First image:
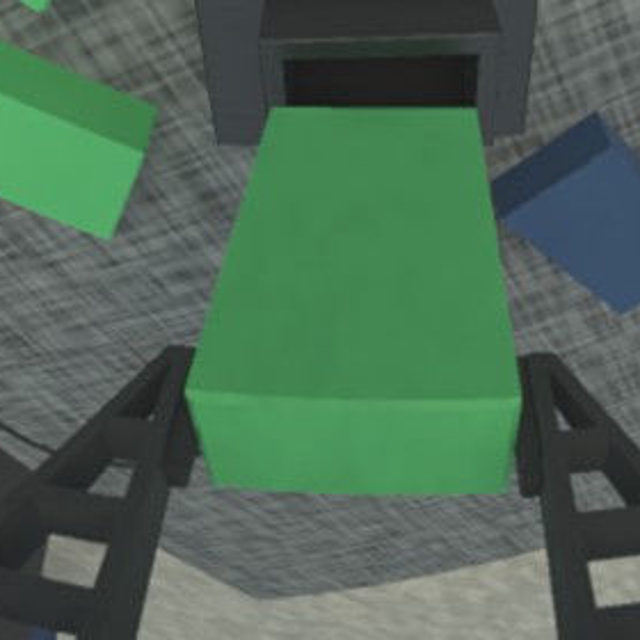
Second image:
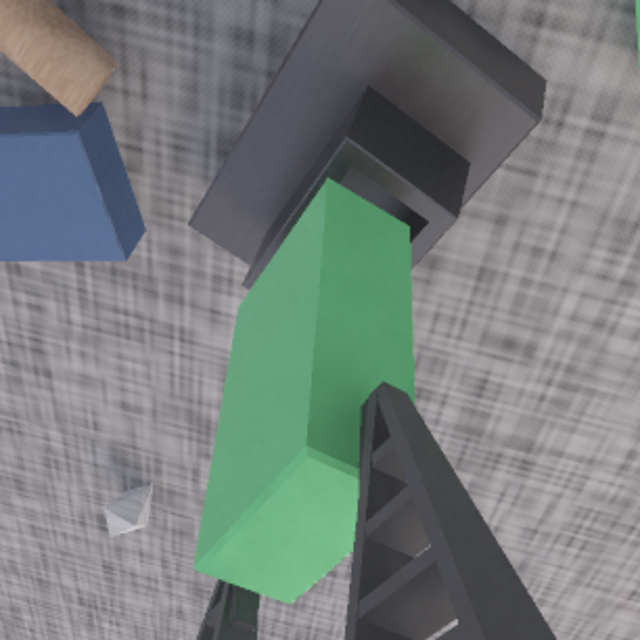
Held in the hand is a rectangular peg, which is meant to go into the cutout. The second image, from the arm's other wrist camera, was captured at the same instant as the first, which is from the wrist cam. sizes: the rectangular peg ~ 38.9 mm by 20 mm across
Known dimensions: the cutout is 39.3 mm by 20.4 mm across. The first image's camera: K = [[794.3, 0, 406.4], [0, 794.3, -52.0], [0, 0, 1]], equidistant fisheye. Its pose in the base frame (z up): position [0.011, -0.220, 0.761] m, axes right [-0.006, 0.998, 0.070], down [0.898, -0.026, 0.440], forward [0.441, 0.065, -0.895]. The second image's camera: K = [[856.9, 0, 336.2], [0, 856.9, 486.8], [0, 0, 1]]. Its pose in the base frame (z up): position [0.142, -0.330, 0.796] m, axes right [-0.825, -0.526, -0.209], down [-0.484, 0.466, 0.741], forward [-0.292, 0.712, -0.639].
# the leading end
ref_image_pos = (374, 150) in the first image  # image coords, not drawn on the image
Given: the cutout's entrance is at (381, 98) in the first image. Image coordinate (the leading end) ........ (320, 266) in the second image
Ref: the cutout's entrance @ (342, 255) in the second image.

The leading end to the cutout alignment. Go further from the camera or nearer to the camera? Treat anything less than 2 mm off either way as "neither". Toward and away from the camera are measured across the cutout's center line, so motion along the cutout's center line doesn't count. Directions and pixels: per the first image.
nearer
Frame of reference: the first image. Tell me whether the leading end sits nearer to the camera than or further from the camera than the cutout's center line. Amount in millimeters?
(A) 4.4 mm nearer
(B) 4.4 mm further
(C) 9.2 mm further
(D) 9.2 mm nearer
B
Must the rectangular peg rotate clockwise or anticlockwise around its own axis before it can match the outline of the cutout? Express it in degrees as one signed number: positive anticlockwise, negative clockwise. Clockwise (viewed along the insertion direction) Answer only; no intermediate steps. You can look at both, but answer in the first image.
0
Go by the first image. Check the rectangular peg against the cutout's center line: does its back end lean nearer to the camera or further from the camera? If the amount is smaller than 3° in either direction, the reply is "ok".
nearer
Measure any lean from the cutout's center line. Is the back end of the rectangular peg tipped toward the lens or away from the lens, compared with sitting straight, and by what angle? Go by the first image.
Toward the lens, 9°
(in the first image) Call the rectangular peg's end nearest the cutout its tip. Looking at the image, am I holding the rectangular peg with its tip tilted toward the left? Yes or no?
No
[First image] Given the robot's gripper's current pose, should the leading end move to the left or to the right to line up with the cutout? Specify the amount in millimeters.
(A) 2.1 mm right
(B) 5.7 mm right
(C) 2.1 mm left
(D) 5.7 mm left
A
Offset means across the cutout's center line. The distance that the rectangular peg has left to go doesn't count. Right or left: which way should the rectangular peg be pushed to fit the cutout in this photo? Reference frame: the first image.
It should be pushed to the right.
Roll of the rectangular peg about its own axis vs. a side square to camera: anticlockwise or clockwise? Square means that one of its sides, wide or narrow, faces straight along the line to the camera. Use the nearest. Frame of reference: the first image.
anticlockwise
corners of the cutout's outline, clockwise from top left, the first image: (281, 59), (479, 53), (474, 132), (289, 138)
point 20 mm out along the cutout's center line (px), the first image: (386, 162)
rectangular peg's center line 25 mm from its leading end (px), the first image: (369, 226)
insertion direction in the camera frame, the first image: [-0.07, -0.44, 0.90]
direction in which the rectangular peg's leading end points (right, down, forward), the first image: [0.00, -0.29, 0.96]
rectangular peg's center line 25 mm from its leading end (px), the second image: (313, 342)
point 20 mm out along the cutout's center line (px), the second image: (323, 308)
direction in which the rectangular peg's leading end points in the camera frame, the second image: [0.04, -0.77, 0.63]
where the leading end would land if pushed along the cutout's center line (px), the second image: (330, 238)
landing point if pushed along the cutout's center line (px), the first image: (372, 115)
